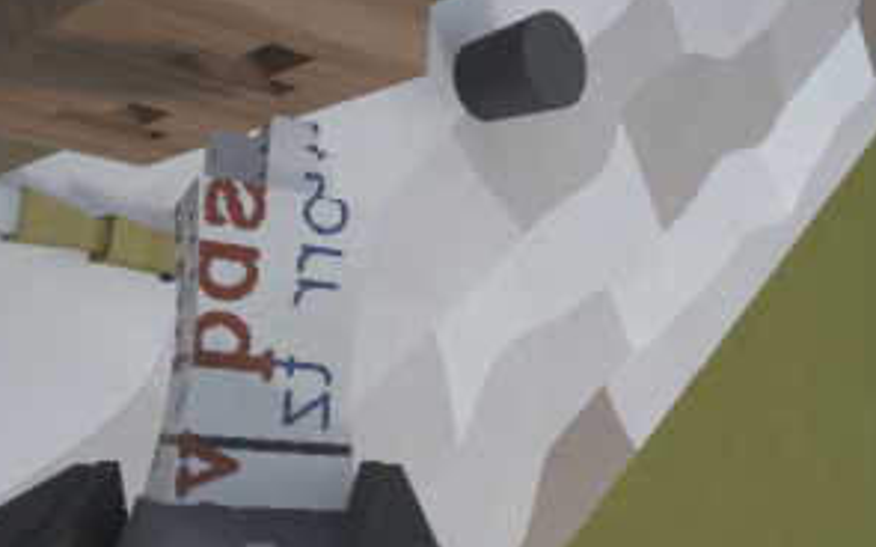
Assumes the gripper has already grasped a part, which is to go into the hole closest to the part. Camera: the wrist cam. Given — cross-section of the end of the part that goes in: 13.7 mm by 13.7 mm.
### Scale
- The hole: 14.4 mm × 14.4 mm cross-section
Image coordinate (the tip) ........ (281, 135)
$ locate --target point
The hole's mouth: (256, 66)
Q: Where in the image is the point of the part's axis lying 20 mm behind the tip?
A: (264, 314)

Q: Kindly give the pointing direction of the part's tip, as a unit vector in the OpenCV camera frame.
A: [0.06, -0.99, 0.12]

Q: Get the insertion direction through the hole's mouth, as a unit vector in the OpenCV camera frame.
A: [0.03, -1.00, 0.09]

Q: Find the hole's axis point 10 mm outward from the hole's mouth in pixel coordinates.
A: (251, 156)

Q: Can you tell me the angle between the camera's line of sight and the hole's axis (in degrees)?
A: 71

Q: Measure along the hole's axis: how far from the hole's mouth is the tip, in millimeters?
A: 7 mm

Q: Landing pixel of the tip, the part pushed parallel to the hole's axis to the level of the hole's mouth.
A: (284, 73)

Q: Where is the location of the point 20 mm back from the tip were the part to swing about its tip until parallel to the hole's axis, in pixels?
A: (271, 315)

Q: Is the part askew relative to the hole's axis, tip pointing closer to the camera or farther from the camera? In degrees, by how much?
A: 1° farther

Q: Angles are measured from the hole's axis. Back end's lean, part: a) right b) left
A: b

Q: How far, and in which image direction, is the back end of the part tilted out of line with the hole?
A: 2° to the left

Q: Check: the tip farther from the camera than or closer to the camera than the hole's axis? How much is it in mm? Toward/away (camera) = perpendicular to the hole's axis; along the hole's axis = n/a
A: 1 mm farther

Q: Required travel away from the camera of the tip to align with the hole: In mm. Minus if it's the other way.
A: -1

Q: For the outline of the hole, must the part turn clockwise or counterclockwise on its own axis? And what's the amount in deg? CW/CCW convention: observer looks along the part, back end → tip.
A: 20° clockwise
